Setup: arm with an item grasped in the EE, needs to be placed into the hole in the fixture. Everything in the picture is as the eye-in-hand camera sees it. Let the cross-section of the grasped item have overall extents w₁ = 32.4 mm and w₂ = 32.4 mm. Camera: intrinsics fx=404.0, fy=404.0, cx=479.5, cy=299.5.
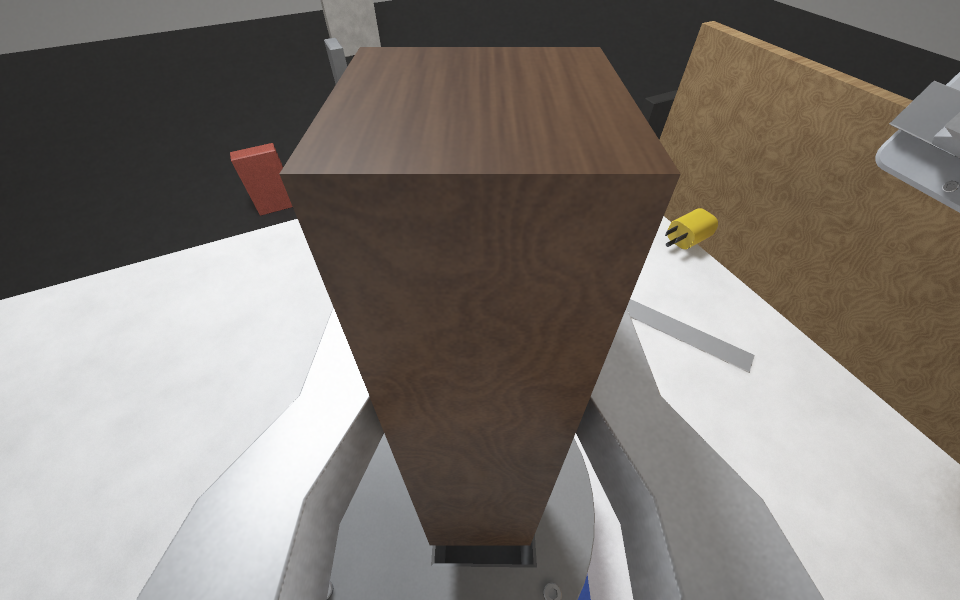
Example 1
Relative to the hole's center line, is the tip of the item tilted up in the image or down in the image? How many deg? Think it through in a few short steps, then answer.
Tip at (479, 492)
50 mm back along its center line: (479, 429)
If it were straight, that would be at (479, 440)
The difference has a component of 11.0 px up in the image
At about 3.85 px/mm, that's 11.0 / 3.85 = 2.9 mm
Its top leans asin(2.9 / 50) = 3° that way, so its tip points down in the image
So: 3 deg down
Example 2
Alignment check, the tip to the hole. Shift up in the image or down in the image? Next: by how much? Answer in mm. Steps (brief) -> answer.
Tip at (479, 492), hole at (484, 508)
Gap along the axis ≈ 17.2 mm
Pushed straight in, it lands at (479, 503)
Its miss has a component of 4.6 px up in the image
Scale that way ≈ 2.88 px/mm
Offset = 4.6 / 2.88 = 1.6 mm
So: 1.6 mm down
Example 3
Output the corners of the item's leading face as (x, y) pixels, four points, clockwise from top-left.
(436, 446), (523, 446), (530, 545), (429, 545)
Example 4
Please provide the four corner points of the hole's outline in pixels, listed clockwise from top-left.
(441, 460), (527, 461), (533, 564), (434, 562)
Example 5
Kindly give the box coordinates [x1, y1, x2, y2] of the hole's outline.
[434, 460, 533, 564]
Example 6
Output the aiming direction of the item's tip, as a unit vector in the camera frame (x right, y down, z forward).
[0.00, 0.67, 0.74]
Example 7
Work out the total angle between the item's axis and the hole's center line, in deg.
3
